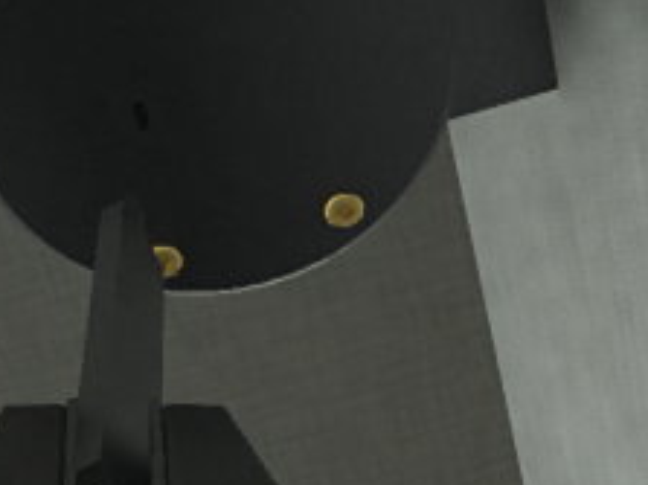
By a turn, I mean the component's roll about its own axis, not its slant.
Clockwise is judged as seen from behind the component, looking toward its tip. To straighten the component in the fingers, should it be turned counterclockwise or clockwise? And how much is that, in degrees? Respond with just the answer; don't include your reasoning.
Clockwise, 30°

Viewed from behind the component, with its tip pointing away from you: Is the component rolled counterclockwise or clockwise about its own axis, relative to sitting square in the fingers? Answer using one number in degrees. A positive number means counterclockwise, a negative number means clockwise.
30
